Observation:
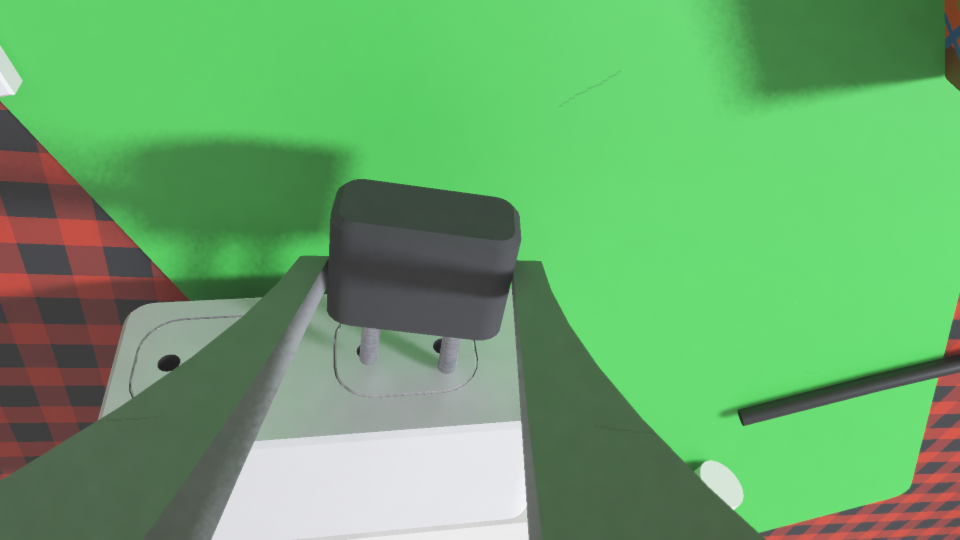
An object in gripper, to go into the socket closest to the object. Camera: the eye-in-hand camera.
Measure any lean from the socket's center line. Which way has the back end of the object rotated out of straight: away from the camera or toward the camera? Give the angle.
Away from the camera, 6°
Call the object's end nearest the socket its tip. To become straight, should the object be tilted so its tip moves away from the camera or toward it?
It should be tilted so its tip moves away from the camera.
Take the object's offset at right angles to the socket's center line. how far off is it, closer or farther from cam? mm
closer, 6.0 mm
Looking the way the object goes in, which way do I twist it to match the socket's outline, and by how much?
Counterclockwise, 9°
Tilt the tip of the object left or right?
Right
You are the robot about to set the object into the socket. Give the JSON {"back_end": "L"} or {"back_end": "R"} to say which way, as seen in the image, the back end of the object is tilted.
{"back_end": "R"}
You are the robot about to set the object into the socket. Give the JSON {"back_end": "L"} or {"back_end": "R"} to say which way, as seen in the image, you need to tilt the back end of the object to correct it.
{"back_end": "L"}
